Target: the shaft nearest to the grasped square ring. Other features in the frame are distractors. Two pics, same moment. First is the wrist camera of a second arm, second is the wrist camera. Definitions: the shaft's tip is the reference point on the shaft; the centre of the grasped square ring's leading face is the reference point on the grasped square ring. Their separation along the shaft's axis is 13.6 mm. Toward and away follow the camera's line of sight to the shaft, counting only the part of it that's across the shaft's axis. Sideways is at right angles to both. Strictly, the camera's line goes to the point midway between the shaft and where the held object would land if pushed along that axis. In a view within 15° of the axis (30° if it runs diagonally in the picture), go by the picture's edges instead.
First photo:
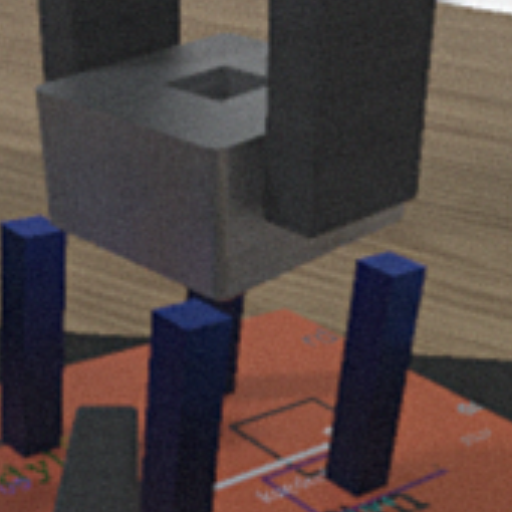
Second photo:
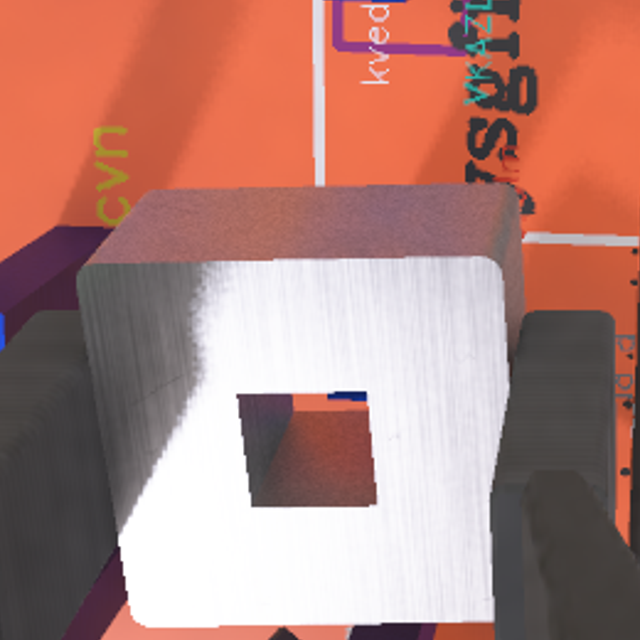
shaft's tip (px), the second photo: (365, 364)
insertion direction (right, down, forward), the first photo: [-0.07, 0.88, 0.47]
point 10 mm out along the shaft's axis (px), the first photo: (196, 249)
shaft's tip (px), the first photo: (191, 313)
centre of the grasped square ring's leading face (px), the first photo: (225, 220)
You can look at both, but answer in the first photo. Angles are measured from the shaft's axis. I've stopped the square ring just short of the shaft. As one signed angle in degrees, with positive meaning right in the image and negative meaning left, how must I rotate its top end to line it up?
6°
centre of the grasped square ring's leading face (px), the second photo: (345, 358)
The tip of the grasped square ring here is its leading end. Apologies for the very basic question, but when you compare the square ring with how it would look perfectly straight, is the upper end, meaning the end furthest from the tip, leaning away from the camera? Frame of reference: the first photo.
No
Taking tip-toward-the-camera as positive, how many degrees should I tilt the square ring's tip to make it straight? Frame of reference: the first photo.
5 degrees
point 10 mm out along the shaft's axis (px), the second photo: (350, 392)
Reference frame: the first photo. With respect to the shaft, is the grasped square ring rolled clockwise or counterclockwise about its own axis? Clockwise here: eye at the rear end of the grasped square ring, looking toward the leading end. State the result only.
counterclockwise
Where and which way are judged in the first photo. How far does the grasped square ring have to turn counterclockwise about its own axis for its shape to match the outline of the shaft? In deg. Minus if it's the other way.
-4
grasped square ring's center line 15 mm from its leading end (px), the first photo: (222, 118)
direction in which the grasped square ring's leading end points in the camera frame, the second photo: [0.01, -0.40, 0.92]
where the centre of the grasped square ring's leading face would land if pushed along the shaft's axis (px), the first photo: (217, 307)
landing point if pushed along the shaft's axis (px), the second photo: (366, 322)
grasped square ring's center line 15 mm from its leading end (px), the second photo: (318, 426)
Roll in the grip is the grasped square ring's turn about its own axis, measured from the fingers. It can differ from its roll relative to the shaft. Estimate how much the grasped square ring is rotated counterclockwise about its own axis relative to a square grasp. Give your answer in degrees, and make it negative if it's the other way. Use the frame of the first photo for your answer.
1
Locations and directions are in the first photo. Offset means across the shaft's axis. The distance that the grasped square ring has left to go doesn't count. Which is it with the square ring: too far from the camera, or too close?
Too far from the camera, 3 mm.
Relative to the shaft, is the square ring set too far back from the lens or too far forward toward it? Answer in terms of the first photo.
Too far back from the lens, 3 mm.
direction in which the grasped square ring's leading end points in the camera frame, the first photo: [0.04, 0.84, 0.54]
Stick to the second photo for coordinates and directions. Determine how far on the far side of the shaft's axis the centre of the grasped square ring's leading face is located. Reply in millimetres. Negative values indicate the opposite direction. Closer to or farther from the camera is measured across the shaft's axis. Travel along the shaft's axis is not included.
-4
